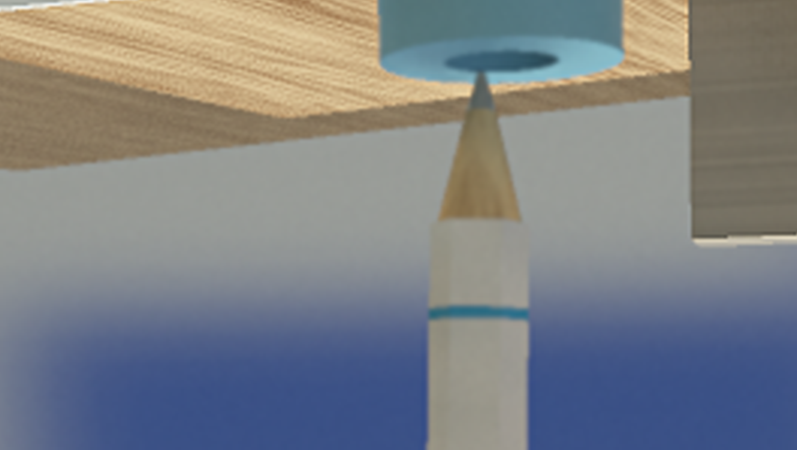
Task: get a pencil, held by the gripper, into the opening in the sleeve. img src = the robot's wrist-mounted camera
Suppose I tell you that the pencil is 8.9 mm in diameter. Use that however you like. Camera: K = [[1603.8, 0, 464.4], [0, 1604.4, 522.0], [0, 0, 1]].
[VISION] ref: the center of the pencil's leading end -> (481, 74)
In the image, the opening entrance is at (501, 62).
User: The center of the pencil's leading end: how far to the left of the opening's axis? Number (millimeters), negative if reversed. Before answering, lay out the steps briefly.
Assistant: Leading end at (481, 74), opening at (501, 62)
Gap along the axis ≈ 0.2 mm
Pushed straight in, it lands at (481, 72)
Its miss has a component of 20.4 px to the left
Scale that way ≈ 11.51 px/mm
Offset = 20.4 / 11.51 = 1.8 mm
So: +1.8

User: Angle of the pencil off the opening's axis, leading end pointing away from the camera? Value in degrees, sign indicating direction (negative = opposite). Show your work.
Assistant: If it were straight, the pencil would be seen about 80° from end-on
It's seen about 79° from end-on
Its rear end leans 80 - 79 = 1° nearer to the camera, so its leading end points further from the camera
So: +1

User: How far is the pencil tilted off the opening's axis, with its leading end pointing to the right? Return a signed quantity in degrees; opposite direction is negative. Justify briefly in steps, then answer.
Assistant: Leading end at (481, 74)
20 mm back along its center line: (478, 302)
If it were straight, that would be at (486, 302)
The difference has a component of 7.9 px to the left
At about 11.19 px/mm, that's 7.9 / 11.19 = 0.7 mm
Its rear end leans asin(0.7 / 20) = 2° that way, so its leading end points to the right
So: +2
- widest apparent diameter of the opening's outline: 116 px
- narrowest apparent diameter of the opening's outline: 22 px
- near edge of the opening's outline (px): (501, 50)
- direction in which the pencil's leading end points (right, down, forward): [0.01, -1.00, -0.08]
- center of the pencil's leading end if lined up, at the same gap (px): (501, 64)
